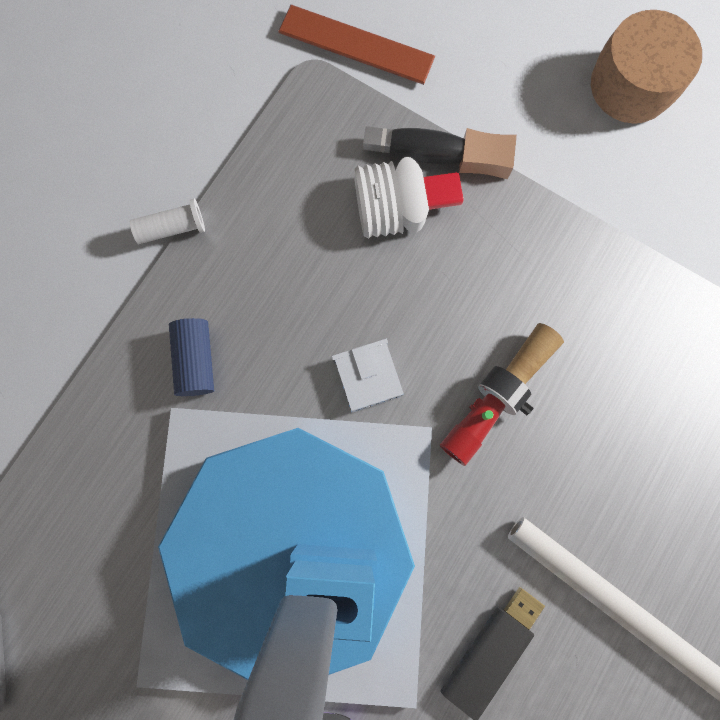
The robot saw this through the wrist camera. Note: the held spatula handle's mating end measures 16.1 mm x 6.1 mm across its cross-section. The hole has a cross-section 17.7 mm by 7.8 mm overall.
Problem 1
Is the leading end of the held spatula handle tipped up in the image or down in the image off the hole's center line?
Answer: up
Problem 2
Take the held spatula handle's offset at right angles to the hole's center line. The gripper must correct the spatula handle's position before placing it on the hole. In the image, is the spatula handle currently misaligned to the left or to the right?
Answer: To the left
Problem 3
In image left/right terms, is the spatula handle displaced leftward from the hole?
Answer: Yes
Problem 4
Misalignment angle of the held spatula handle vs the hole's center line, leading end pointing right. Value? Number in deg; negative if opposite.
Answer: +1
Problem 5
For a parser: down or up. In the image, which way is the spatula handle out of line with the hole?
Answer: up
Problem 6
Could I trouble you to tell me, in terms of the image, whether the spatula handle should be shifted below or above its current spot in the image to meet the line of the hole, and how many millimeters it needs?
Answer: Below, 3.9 mm
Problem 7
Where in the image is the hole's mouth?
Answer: (328, 609)
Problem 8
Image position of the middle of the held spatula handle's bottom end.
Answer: (309, 603)
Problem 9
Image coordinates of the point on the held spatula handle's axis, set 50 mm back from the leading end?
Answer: (287, 686)
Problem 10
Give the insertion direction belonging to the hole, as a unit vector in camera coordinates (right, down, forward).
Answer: [-0.01, 0.17, 0.99]
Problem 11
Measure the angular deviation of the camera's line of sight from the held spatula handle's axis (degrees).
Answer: 19°
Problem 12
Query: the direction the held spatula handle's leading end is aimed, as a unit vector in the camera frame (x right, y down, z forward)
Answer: [0.01, 0.04, 1.00]
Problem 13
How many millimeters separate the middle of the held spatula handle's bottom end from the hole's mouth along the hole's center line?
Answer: Can't tell exactly when looking along the axis: roughly 4 to 25 mm. A side view would settle it.
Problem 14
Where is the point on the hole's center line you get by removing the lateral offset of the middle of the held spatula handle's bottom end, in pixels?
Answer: (326, 617)
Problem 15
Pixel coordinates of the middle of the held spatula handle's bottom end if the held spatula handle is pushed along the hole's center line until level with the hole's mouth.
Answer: (311, 595)
